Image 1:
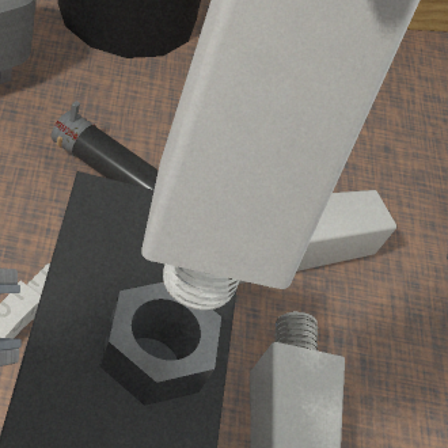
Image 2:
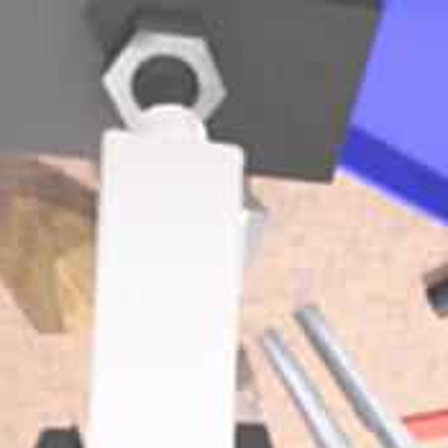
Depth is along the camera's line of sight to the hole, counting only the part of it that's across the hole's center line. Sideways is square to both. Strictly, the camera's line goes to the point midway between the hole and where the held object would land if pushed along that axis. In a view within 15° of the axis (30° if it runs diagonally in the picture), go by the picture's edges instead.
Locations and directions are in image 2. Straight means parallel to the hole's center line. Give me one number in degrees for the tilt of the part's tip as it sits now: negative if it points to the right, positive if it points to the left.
-3°
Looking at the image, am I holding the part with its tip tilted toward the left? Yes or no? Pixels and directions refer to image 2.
No
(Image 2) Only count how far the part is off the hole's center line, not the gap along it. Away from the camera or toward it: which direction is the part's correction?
Away from the camera.
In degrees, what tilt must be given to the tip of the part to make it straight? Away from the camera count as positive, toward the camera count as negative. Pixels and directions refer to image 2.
+3°
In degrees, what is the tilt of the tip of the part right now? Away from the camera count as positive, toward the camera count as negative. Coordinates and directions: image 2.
-3°
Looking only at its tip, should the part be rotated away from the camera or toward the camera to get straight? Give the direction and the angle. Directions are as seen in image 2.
Away from the camera, 3°
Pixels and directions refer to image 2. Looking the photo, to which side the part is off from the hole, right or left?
Right
